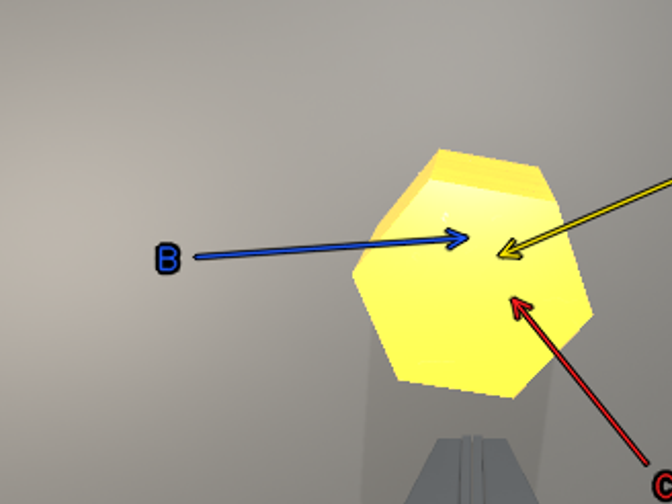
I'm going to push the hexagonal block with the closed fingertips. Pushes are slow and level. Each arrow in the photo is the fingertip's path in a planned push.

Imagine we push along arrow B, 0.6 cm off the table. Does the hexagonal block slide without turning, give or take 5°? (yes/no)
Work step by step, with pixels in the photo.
The push goes from [196, 257] to [464, 238].
In the photo, it goes mostly right.
The center of mass is at [473, 265]. Projected to the push's height, it's at [473, 249].
The push's line passes above the center of mass.
Pushing right, above the center of mass, turns it clockwise.
Answer: no
